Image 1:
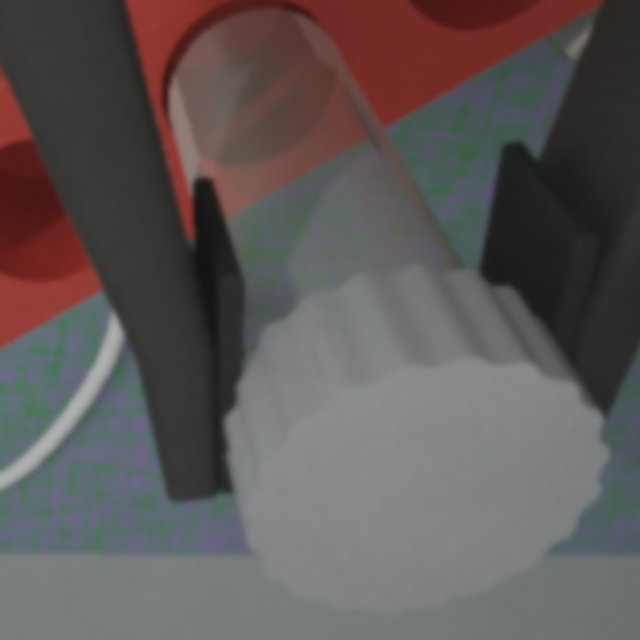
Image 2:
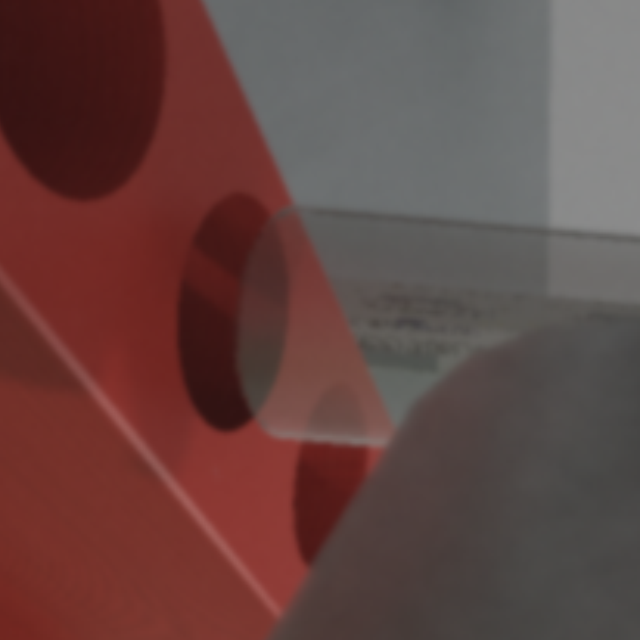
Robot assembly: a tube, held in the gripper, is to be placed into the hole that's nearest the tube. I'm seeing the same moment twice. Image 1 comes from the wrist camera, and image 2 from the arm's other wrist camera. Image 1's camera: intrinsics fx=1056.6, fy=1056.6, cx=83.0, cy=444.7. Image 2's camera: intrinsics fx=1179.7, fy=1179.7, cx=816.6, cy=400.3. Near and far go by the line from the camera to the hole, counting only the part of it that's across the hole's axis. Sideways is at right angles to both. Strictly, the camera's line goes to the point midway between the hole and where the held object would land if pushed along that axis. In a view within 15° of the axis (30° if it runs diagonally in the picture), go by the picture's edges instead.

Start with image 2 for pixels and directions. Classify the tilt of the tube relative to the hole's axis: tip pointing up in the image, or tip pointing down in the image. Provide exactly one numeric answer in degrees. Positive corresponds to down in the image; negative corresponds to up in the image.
0
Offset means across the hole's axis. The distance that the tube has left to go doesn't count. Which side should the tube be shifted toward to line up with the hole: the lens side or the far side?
the far side
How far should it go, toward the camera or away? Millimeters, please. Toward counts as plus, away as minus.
-0.8 mm
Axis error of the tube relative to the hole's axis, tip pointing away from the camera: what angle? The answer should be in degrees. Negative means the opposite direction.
0
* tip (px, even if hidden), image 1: [254, 94]
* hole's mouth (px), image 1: [248, 85]
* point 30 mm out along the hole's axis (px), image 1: [291, 190]
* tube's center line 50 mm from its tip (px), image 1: [341, 302]
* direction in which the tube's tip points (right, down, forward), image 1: [-0.06, -0.67, 0.74]
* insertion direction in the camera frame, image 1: [-0.06, -0.67, 0.74]
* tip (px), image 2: [283, 321]
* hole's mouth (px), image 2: [238, 313]
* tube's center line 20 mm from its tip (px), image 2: [476, 338]
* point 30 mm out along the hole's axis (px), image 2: [527, 338]
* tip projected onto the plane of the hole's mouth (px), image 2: [234, 317]
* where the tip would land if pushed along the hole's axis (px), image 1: [248, 79]
